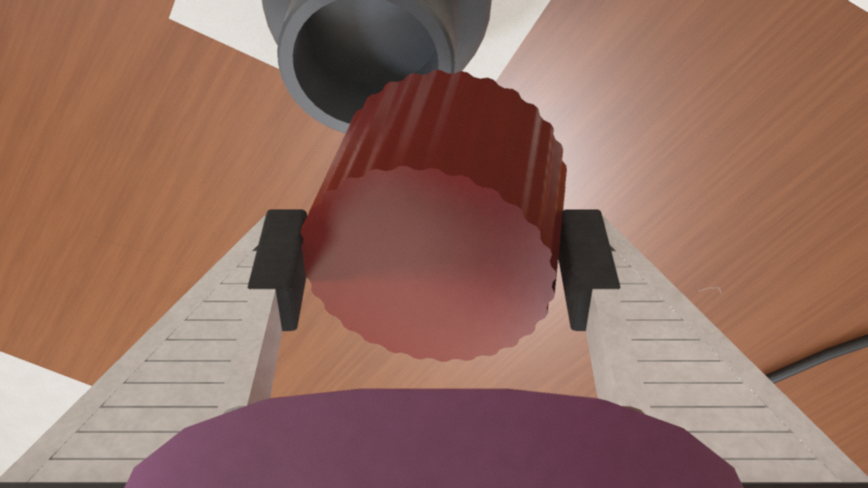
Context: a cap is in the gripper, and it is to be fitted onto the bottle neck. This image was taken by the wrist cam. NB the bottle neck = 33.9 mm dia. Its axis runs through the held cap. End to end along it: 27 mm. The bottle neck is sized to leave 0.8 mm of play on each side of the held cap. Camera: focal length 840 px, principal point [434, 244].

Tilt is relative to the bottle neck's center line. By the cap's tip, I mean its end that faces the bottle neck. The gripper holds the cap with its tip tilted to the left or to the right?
The tip is tilted to the right.
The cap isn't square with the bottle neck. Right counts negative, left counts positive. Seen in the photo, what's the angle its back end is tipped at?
9°
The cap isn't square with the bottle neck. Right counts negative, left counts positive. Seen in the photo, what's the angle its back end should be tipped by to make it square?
-9°
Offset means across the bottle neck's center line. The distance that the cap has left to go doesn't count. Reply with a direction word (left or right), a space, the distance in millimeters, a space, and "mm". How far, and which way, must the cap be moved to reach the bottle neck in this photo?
left 17.5 mm
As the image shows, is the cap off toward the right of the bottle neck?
Yes
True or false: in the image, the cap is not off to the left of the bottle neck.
True
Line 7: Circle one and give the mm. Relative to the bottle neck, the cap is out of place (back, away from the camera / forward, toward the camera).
Back, away from the camera, 5.0 mm
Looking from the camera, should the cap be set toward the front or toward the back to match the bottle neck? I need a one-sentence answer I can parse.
It should be set toward the front.
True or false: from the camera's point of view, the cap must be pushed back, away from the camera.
False
